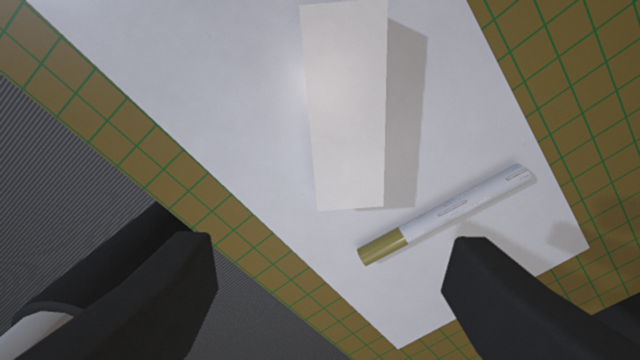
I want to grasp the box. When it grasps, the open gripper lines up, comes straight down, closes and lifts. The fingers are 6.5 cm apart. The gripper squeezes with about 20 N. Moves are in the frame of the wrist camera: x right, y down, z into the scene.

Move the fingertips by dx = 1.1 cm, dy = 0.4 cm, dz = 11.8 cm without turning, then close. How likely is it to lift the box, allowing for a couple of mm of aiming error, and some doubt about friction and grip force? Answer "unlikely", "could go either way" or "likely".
unlikely

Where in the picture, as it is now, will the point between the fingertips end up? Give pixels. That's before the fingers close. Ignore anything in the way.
(339, 216)

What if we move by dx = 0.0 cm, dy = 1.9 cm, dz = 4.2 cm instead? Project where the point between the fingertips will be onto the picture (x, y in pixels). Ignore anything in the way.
(327, 276)

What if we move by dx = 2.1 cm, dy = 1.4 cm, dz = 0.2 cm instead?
(406, 311)
